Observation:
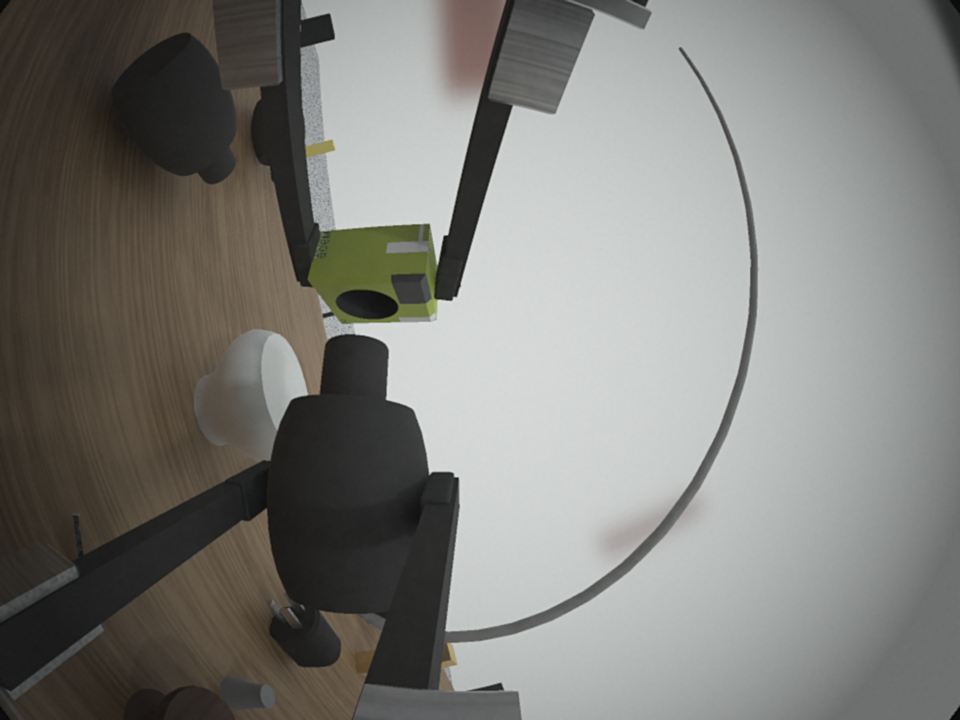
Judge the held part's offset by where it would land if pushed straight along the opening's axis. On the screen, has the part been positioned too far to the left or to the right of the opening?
It has been positioned too far to the left.
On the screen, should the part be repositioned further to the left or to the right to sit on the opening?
It should be repositioned further to the right.
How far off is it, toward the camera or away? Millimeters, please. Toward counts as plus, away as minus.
+2.6 mm
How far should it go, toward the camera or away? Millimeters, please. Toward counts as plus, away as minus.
-2.6 mm
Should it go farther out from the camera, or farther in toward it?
Farther out from the camera, 2.6 mm.
